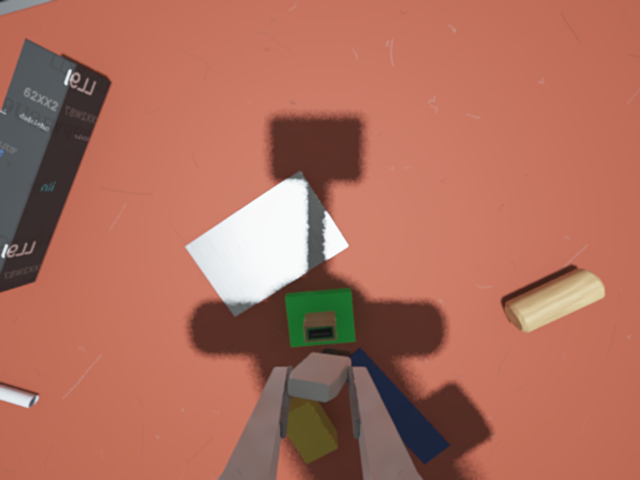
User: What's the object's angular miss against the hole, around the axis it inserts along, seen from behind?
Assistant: 6 degrees clockwise
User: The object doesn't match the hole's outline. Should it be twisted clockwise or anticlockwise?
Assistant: anticlockwise
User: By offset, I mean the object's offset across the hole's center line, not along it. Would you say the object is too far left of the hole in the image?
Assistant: No
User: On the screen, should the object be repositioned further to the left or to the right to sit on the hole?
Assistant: It should be repositioned further to the left.
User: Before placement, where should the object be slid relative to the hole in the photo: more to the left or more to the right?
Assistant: It should be slid more to the left.
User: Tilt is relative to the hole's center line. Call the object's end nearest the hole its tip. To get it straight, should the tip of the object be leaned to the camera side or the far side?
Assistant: Lean it 11° to the camera side.
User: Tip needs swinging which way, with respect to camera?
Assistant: Toward the camera.
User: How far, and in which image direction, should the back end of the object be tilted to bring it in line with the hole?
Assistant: 17° to the right
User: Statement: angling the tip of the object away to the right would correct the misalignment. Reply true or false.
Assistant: false
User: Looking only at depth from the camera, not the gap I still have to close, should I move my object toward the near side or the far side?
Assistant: Toward the near side.
